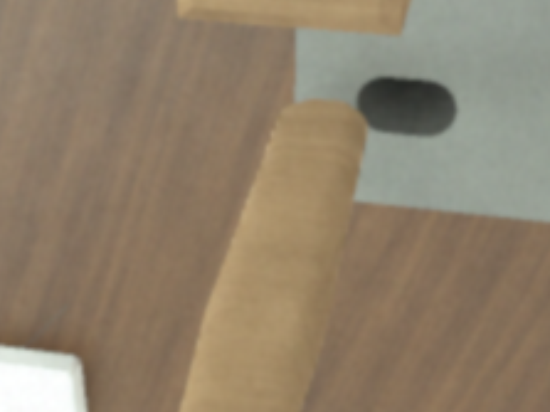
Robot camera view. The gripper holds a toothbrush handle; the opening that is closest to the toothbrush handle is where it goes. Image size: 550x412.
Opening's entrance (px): (406, 107)
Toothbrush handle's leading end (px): (326, 113)
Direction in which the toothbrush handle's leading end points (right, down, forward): [0.17, -0.47, 0.87]
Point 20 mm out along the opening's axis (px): (386, 185)
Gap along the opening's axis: 4.4 mm
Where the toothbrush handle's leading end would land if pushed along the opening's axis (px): (332, 98)
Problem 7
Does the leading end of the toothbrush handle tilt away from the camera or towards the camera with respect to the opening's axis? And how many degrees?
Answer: Away, 1 degree
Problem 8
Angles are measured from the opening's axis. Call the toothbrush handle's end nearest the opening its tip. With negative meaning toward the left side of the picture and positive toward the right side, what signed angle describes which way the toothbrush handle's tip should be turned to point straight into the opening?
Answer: +2°
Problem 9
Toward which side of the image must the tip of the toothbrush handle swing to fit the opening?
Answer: Right
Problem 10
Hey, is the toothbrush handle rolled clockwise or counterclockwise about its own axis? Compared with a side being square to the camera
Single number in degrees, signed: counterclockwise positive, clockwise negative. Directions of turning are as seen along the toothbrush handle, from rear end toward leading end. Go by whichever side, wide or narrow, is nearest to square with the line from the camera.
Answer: 13
